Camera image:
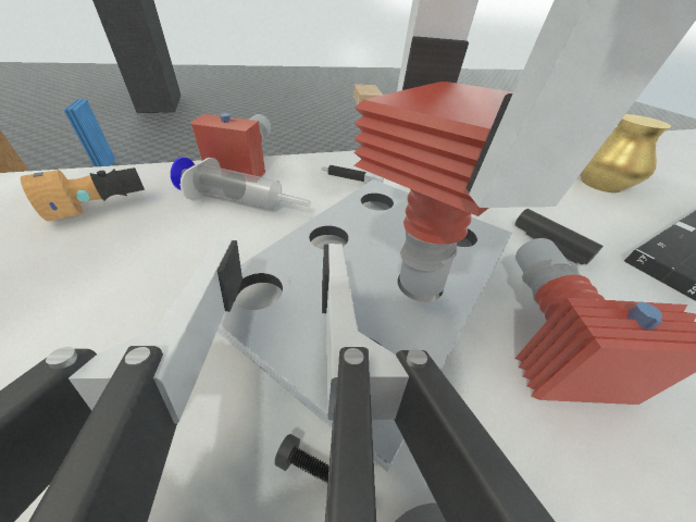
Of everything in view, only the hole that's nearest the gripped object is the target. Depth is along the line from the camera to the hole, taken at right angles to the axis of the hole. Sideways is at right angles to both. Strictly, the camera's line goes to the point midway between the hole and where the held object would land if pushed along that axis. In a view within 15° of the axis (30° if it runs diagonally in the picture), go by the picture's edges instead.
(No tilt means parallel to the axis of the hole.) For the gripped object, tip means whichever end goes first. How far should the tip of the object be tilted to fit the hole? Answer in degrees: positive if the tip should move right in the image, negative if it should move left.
-3.7°
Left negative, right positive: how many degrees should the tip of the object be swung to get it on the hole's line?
-3.7°
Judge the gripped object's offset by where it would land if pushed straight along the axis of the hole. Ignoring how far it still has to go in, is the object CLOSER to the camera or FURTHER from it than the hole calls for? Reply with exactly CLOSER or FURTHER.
CLOSER
